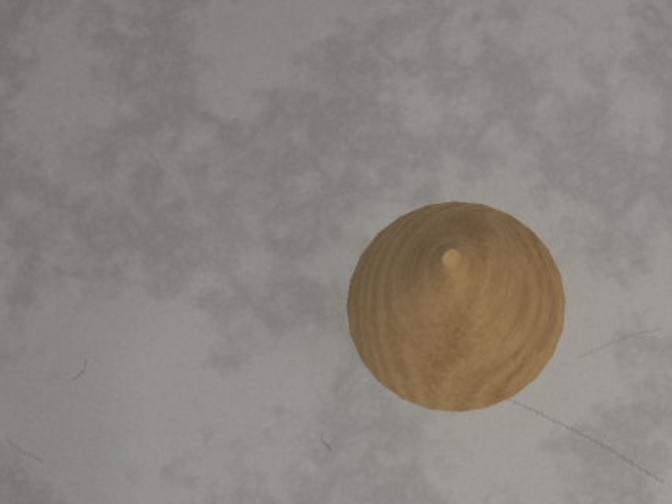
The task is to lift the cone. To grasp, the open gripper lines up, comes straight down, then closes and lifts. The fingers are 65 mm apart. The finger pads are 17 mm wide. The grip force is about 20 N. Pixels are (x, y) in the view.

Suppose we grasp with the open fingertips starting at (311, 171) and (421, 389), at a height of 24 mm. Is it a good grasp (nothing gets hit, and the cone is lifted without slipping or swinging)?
No
